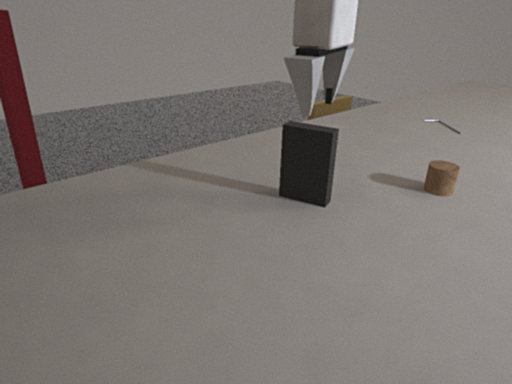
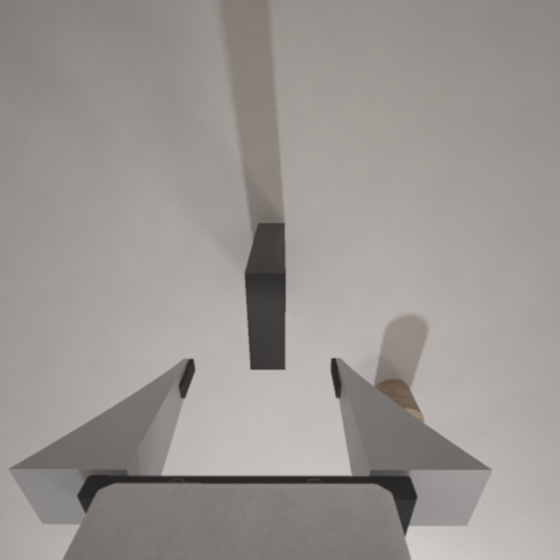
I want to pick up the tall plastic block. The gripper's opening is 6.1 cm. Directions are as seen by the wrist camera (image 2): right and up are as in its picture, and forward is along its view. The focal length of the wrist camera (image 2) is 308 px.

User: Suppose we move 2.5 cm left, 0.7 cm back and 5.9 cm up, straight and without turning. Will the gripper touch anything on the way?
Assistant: No.

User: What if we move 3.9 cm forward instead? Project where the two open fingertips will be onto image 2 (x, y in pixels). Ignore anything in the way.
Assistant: (213, 345) and (319, 345)

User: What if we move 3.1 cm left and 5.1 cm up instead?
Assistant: (126, 250) and (261, 249)
